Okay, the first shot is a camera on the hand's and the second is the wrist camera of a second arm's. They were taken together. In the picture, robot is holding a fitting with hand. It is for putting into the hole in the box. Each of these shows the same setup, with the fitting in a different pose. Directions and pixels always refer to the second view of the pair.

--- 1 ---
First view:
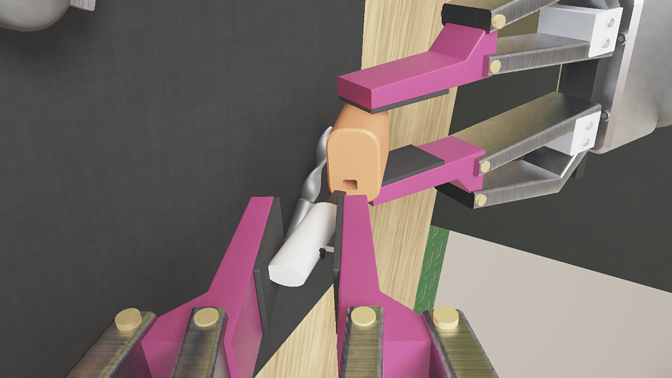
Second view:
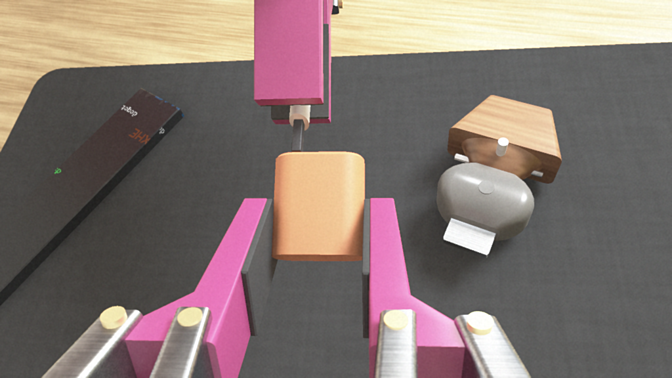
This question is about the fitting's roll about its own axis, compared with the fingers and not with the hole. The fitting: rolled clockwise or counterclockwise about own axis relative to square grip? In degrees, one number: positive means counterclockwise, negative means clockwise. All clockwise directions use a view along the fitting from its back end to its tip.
-2
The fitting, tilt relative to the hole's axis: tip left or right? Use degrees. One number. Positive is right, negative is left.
-2
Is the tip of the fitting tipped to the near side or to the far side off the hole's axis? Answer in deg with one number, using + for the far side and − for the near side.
-8
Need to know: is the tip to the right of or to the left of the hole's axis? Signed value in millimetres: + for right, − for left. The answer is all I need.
-1
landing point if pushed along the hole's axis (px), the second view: (296, 163)

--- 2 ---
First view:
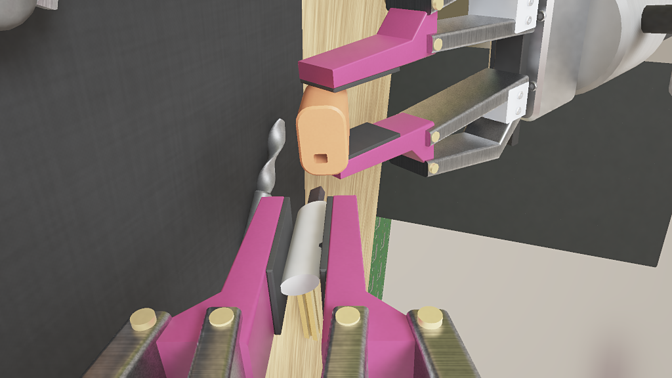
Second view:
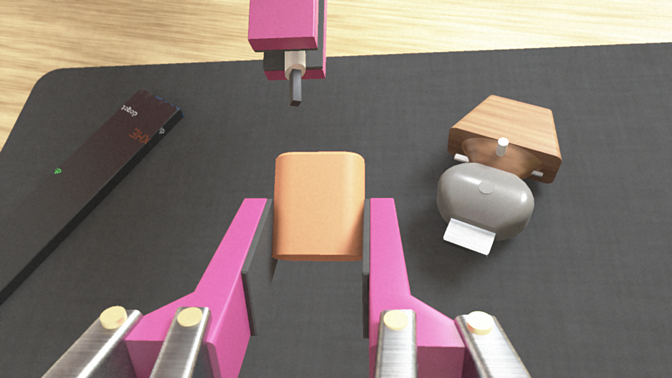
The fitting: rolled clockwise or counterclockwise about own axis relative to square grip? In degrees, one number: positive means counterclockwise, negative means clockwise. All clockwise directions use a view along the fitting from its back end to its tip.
+25
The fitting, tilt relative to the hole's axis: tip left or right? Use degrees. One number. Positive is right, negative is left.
+3
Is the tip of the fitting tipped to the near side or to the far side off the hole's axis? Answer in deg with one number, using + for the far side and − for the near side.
-3
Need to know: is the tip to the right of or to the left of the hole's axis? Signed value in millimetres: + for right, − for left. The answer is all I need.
-2
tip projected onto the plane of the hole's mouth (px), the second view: (293, 161)

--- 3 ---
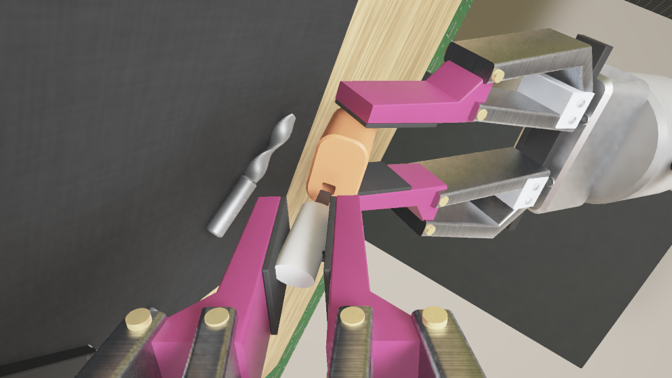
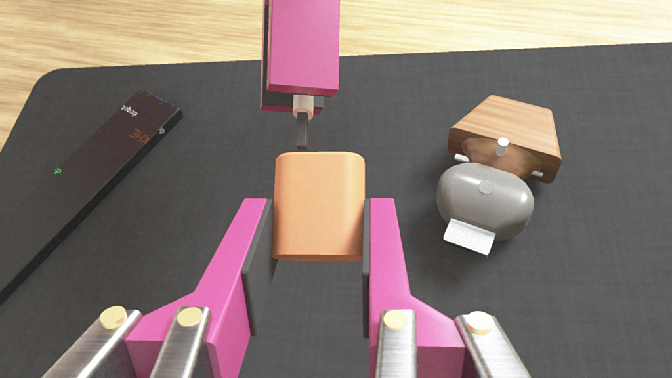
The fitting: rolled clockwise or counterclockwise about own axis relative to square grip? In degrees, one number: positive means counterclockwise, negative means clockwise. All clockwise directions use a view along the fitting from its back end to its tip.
-18
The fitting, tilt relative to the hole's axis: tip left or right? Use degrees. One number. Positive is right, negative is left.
0
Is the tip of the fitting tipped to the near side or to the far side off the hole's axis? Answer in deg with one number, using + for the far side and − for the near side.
0
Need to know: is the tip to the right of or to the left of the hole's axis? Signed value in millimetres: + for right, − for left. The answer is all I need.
0
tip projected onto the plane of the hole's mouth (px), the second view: (301, 161)

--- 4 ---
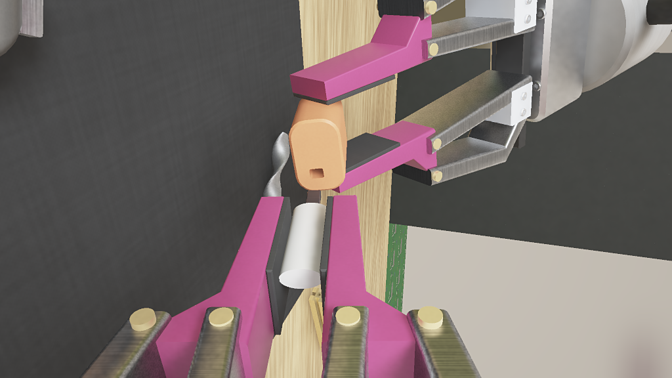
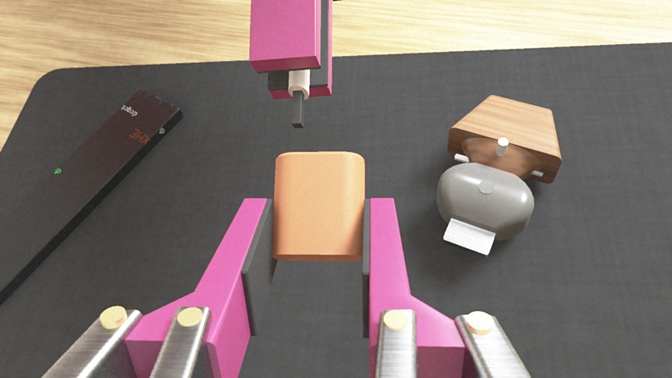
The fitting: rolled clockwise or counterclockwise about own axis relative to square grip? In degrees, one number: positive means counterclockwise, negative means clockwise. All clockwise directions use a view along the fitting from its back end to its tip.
0
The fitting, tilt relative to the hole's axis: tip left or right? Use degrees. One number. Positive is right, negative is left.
0
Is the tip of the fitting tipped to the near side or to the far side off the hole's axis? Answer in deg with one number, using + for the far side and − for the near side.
0
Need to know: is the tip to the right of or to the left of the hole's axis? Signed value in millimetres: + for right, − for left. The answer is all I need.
-2
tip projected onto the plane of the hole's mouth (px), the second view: (296, 161)

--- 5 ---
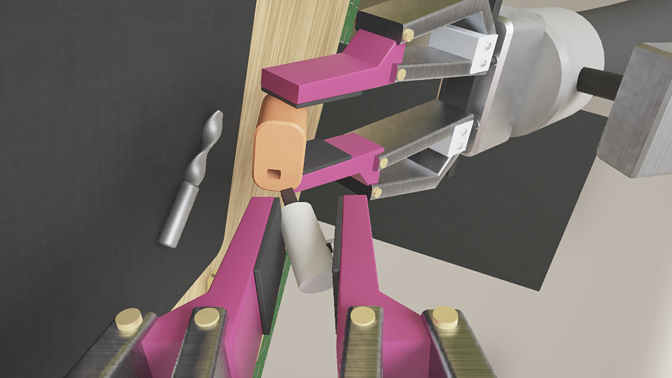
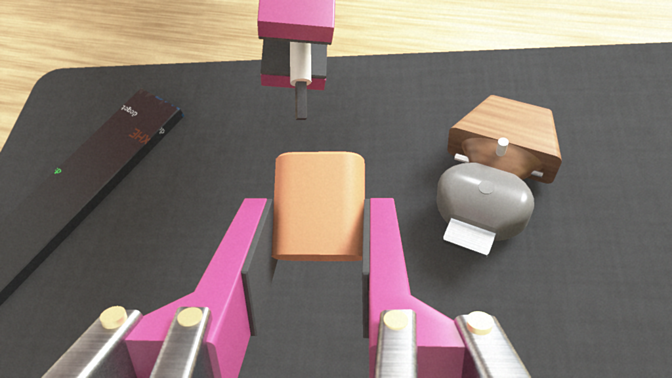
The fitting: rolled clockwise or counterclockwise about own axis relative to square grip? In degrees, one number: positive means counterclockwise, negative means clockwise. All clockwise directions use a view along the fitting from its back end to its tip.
+5
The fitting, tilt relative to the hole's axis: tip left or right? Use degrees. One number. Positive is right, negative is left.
+3
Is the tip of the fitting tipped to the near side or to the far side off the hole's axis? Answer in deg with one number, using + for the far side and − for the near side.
+13
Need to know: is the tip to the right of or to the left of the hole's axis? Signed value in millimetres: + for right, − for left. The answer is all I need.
-1
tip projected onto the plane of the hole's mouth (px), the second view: (299, 156)
